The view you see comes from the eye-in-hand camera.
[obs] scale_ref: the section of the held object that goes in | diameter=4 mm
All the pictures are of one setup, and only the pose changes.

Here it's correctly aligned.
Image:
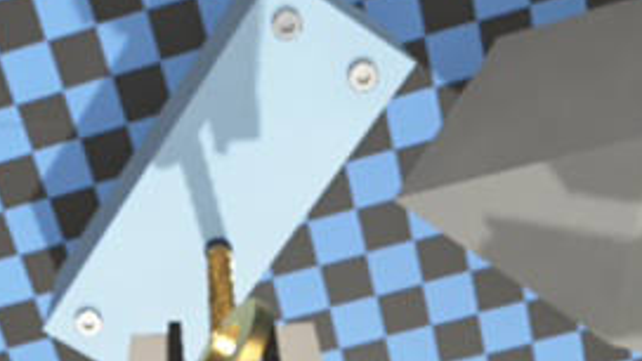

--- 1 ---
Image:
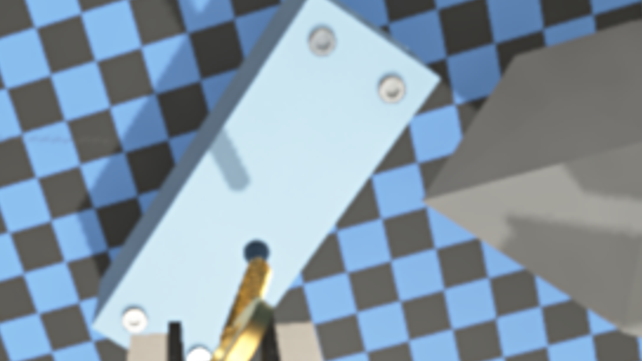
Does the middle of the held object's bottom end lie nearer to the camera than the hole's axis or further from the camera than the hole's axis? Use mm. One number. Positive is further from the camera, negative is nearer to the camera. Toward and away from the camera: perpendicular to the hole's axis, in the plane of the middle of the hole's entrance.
-2.8
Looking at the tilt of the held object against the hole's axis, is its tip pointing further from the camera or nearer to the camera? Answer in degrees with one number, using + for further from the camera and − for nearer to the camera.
+3
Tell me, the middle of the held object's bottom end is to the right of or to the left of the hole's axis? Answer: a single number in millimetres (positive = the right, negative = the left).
0.0
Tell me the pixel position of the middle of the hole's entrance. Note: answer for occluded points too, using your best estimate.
(256, 252)

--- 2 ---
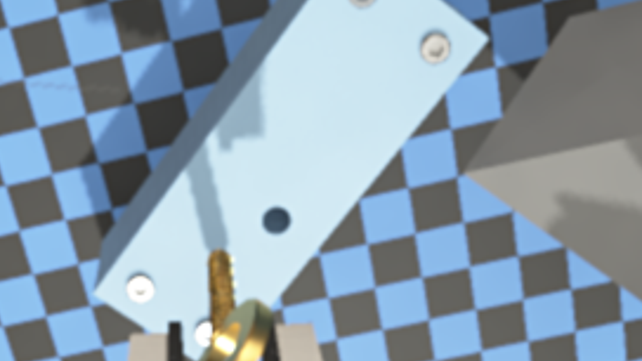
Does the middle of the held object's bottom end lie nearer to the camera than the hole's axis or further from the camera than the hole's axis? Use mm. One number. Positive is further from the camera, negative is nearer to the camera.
+4.0
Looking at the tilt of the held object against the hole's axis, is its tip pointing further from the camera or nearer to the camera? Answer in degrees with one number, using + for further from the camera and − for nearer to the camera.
+1
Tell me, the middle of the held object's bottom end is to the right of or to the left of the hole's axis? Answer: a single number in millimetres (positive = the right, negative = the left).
-9.5
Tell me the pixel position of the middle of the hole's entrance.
(276, 220)

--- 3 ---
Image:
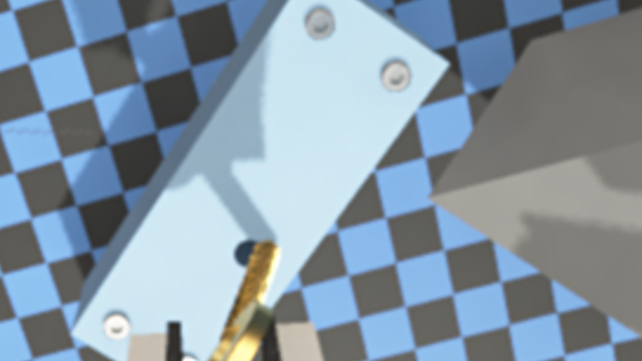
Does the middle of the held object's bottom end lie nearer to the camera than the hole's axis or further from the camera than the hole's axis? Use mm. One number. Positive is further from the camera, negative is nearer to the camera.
-0.6
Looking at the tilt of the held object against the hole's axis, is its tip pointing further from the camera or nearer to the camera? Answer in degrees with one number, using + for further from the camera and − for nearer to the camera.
-3
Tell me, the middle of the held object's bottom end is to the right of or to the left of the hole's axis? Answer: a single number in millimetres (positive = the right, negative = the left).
+2.9
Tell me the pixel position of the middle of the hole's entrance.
(248, 254)

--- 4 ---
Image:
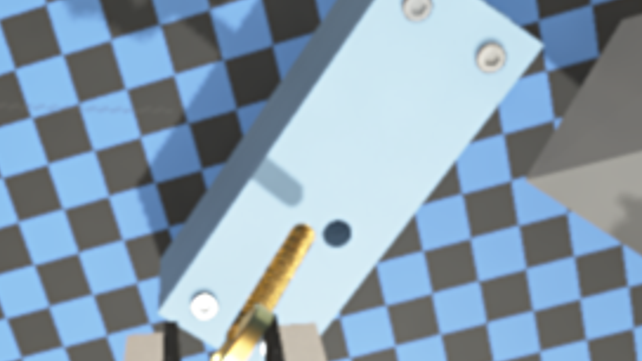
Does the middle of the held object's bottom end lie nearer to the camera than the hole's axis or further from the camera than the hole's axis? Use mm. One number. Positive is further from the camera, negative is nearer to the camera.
-4.2
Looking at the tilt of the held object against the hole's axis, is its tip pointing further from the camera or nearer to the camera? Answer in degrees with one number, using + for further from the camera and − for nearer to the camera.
-1
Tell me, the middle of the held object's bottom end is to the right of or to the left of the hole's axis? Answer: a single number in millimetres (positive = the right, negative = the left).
-4.9
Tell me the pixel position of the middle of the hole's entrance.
(337, 233)
